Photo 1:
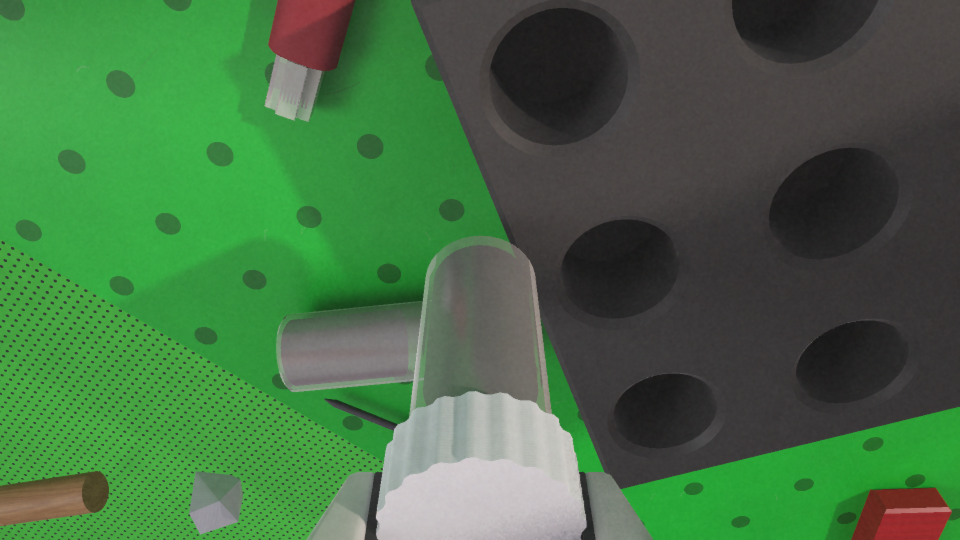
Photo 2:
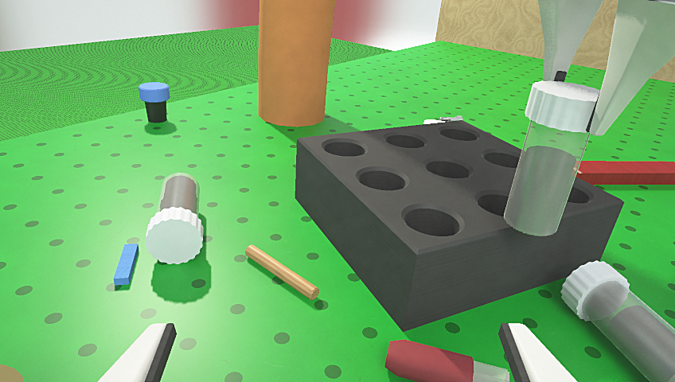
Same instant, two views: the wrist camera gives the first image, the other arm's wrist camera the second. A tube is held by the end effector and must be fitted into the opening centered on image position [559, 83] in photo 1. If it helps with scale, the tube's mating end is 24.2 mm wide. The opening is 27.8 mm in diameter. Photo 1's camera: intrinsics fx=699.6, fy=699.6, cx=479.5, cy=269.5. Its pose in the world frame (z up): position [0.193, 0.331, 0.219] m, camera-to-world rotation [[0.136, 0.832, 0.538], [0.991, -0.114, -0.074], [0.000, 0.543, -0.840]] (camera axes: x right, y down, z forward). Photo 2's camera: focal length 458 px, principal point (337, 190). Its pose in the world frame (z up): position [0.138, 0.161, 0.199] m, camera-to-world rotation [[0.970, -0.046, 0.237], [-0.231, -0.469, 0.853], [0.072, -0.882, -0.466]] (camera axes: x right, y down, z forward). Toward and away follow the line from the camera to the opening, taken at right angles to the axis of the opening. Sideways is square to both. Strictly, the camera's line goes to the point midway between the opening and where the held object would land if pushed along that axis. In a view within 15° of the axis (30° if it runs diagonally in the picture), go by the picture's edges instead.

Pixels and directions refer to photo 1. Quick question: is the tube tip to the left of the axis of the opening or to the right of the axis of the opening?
Left
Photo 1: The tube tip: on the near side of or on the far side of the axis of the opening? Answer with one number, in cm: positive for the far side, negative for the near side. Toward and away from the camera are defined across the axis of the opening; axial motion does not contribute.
+3.97
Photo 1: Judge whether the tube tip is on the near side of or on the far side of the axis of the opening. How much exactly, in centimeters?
3.97 cm to the far side
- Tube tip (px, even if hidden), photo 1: (480, 280)
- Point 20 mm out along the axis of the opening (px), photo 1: (570, 120)
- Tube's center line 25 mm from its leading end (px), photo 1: (480, 353)
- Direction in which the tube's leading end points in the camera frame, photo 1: [0.00, -0.54, 0.84]
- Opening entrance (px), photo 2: (432, 218)
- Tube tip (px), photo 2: (529, 223)
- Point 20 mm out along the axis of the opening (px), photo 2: (439, 183)
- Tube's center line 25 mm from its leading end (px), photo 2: (544, 176)
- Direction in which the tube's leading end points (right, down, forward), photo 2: [-0.07, 0.88, 0.47]
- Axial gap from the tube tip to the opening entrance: 0.74 cm
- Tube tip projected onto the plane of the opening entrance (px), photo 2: (525, 236)
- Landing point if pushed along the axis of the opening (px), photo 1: (480, 262)
